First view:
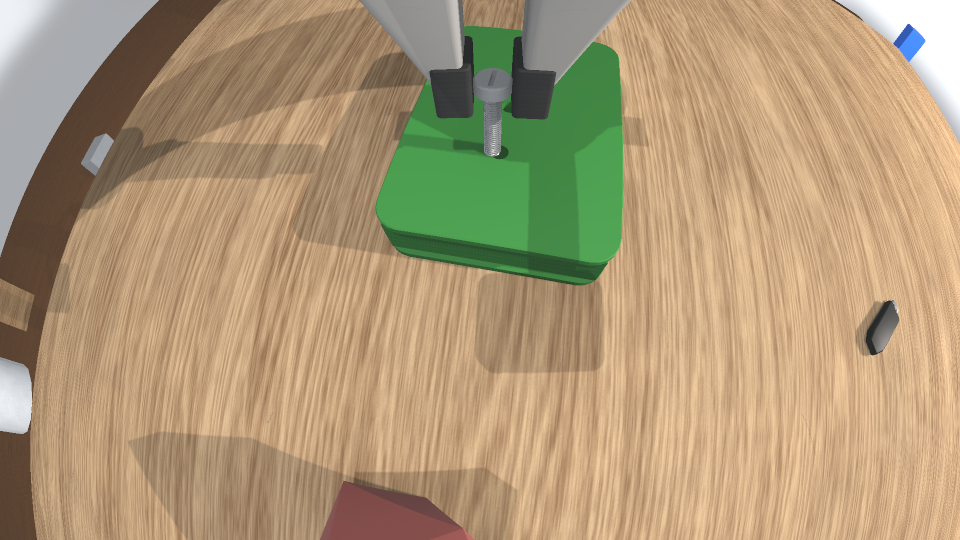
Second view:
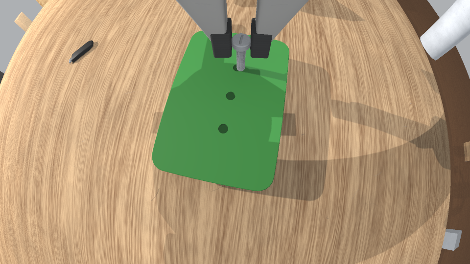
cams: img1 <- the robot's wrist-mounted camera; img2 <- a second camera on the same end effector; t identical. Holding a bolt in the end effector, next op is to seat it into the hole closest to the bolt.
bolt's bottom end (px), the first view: (492, 150)
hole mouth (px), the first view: (499, 152)
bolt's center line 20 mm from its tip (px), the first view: (492, 109)
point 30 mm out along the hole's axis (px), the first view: (500, 88)
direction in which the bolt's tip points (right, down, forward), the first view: [0.00, 0.37, 0.93]
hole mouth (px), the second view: (237, 67)
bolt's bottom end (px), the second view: (240, 68)
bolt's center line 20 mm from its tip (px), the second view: (241, 52)
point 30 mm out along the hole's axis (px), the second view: (237, 40)
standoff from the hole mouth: 0.3 mm
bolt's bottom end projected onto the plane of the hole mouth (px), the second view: (240, 68)
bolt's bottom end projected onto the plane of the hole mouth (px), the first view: (492, 151)
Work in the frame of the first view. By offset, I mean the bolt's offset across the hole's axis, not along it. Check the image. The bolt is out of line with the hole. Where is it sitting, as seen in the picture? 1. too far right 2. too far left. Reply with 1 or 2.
2
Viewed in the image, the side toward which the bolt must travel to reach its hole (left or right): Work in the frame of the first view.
Right
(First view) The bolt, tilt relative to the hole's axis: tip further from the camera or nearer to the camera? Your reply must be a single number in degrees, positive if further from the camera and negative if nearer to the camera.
-2
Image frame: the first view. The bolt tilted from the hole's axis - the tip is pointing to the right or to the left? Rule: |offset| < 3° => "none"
none
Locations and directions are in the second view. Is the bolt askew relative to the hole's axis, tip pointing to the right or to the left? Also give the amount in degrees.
1° right
